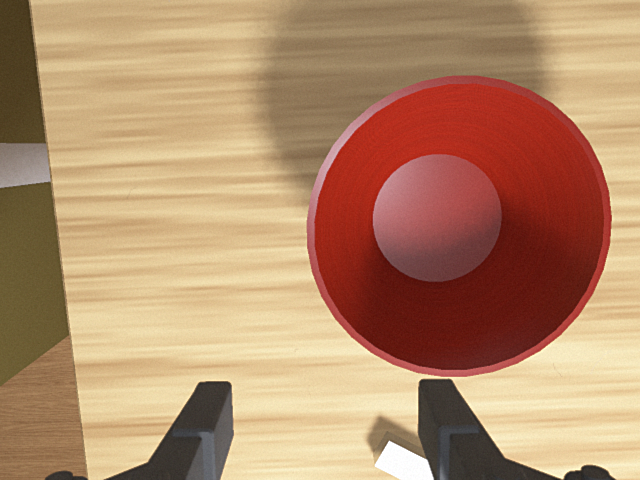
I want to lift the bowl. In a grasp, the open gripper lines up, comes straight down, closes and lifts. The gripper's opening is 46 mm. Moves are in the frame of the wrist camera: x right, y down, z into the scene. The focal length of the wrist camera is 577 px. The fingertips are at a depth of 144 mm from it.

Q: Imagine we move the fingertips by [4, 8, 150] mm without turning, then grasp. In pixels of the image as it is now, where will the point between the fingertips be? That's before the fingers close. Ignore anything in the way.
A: [330, 337]

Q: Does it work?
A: No.

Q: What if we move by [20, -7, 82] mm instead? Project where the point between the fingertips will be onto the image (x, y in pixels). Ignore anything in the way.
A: [373, 328]

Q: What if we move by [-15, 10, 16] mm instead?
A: [269, 427]

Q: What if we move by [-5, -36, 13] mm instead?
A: [307, 262]
